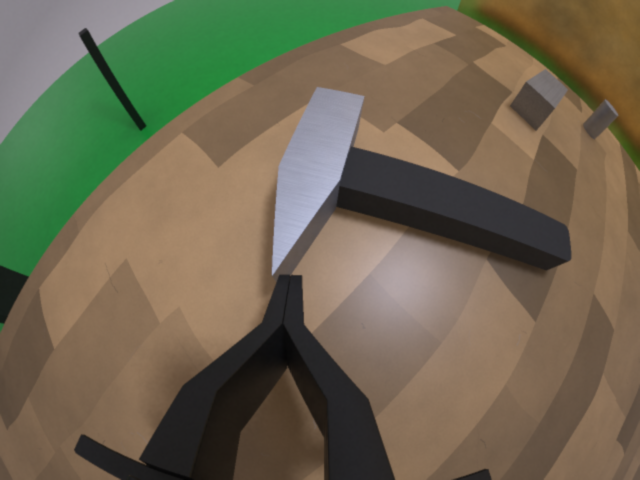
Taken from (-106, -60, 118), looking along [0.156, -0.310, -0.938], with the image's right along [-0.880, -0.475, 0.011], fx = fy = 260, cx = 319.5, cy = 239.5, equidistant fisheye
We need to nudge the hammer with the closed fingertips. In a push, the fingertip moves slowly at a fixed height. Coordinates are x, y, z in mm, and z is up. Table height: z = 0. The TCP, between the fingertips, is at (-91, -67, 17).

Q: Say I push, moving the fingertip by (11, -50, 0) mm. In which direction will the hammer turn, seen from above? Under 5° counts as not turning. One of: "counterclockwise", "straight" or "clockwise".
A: clockwise
